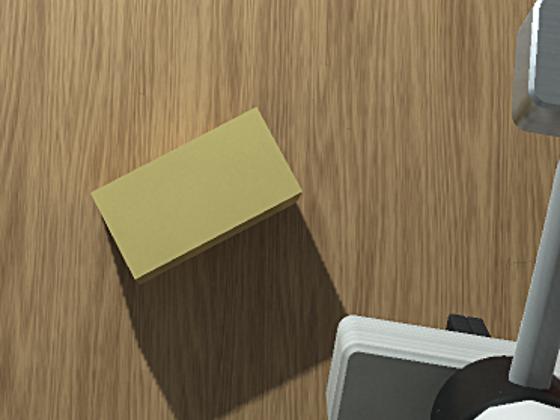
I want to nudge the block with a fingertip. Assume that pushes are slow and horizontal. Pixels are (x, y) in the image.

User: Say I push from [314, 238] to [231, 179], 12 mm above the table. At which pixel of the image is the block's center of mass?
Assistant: [196, 197]

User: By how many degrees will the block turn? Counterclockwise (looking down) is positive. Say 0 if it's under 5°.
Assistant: 30
